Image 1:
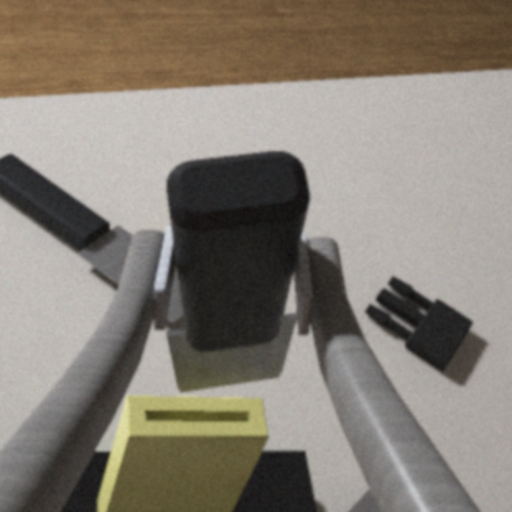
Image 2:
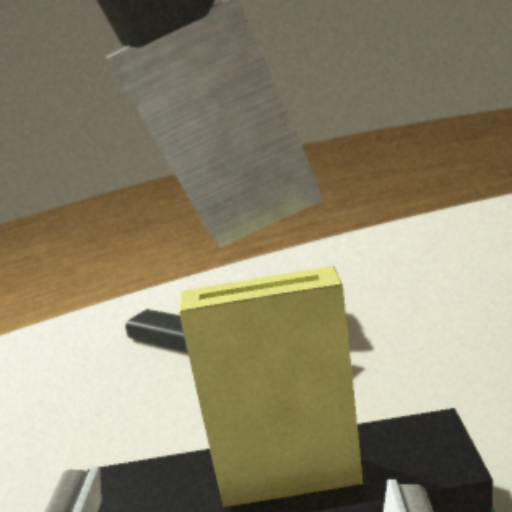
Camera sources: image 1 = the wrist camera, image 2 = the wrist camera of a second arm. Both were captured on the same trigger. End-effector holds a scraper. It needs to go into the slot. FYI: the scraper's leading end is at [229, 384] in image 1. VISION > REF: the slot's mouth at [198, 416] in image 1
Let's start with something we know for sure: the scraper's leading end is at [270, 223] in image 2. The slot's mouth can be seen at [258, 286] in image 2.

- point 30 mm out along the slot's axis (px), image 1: [223, 352]
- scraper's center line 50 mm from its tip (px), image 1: [231, 332]
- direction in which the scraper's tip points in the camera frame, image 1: [-0.07, 0.43, 0.90]
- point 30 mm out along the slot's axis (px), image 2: [239, 169]
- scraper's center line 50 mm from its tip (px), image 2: [183, 51]
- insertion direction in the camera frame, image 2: [0.13, 0.82, 0.56]
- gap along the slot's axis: 15.8 mm
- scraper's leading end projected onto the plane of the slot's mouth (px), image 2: [279, 283]
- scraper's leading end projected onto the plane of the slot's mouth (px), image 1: [216, 416]

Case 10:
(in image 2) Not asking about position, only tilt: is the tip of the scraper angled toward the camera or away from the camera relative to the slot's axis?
away

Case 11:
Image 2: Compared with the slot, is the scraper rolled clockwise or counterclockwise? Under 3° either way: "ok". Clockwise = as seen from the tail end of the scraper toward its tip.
counterclockwise

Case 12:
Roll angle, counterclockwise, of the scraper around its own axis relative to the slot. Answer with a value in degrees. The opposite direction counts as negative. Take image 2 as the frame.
+4.2

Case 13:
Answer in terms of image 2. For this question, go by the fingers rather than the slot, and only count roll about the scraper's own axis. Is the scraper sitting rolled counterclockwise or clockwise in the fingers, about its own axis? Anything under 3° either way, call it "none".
counterclockwise

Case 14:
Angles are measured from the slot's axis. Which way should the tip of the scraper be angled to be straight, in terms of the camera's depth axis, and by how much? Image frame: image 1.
Toward the camera, 25.0°
